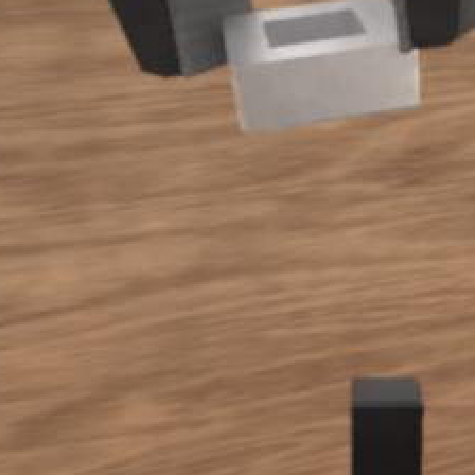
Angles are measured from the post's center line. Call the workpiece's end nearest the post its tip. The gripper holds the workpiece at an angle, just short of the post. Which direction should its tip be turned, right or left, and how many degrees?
Left, 6 degrees
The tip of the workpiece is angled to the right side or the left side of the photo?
It is angled to the right side.
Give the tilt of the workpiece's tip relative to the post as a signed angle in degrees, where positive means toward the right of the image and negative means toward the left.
+6°
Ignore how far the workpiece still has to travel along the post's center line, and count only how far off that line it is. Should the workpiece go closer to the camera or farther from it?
Farther
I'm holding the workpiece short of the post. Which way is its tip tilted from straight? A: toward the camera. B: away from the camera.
B
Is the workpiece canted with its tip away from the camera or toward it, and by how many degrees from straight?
Tip away from the camera, 15°
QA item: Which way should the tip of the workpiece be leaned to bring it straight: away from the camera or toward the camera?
The tip should be leaned 15° toward the camera.
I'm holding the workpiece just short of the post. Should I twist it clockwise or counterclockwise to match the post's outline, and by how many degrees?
Clockwise, 9 degrees.
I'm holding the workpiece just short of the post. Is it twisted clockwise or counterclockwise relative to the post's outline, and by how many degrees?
Counterclockwise, 9 degrees.
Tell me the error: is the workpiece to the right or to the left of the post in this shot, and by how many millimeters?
To the left, 5.6 millimeters
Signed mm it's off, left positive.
5.6 mm
